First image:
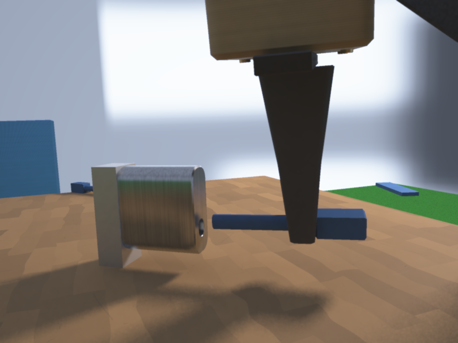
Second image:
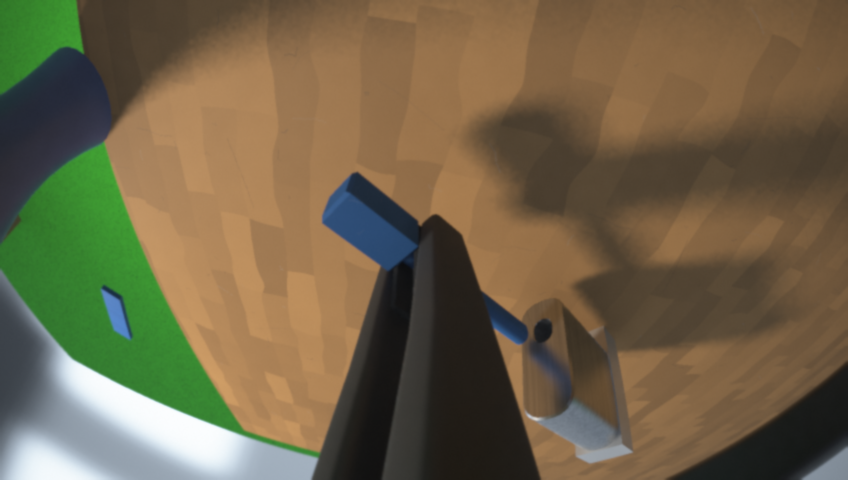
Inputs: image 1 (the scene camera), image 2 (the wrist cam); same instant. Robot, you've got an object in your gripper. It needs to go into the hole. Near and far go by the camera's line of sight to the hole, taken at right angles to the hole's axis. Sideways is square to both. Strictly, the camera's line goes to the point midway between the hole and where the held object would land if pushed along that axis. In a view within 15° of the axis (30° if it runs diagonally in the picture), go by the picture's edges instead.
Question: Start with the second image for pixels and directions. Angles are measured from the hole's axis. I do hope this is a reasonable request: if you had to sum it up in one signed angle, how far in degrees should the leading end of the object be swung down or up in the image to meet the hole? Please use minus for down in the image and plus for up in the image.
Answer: -3°

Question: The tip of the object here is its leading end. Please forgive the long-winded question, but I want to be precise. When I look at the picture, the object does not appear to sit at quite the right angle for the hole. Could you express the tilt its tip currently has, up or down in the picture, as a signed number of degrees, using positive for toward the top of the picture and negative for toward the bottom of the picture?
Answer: +3°

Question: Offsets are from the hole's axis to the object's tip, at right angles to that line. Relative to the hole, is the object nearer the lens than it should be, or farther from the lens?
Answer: Farther

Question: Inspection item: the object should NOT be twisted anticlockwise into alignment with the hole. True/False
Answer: True

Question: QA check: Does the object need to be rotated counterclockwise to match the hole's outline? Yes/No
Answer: No

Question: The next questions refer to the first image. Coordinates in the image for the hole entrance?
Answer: (201, 227)

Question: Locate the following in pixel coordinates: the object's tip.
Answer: (213, 221)

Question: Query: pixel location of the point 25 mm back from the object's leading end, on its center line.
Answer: (258, 222)

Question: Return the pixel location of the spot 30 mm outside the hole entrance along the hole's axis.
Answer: (256, 230)

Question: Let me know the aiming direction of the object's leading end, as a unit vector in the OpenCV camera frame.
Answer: [-0.97, 0.02, 0.25]

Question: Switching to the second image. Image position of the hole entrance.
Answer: (542, 330)

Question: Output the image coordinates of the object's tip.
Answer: (521, 334)

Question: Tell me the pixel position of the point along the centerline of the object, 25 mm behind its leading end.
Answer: (475, 300)

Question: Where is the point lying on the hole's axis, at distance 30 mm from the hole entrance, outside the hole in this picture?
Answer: (494, 284)

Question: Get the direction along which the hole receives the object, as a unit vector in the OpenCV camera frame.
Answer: [0.67, 0.60, 0.44]

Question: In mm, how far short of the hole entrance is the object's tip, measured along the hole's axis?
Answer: 4.6 mm

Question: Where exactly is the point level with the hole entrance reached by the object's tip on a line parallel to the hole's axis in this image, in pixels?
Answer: (527, 340)

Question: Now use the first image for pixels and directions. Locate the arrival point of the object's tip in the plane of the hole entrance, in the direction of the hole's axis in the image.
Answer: (205, 221)

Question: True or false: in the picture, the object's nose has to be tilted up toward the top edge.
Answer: True
